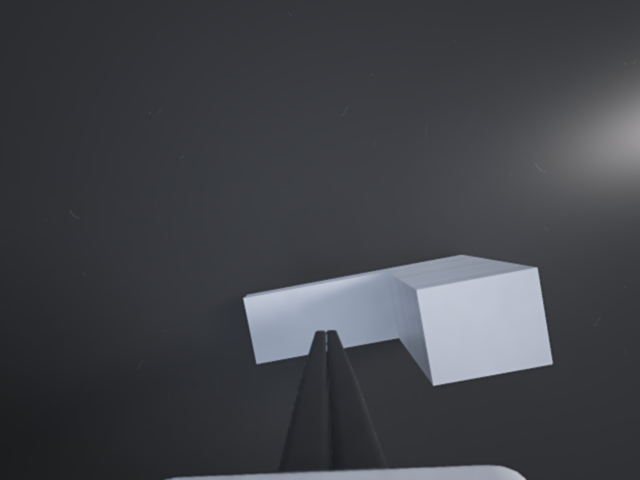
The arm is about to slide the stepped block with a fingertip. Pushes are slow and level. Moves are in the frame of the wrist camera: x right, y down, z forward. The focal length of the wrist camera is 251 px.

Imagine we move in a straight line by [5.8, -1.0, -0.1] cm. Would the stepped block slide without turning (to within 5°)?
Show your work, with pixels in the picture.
The push goes from [326, 338] to [434, 320].
In the picture, it goes mostly right.
The center of mass is at [418, 309]. Projected to the push's height, it's at [432, 319].
The push's line passes through the center of mass.
Pushing right, through the center of mass, slides it with almost no turn.
Answer: Yes.

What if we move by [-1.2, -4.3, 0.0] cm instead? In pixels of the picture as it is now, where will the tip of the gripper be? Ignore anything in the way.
[303, 258]

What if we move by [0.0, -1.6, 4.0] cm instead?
[324, 293]
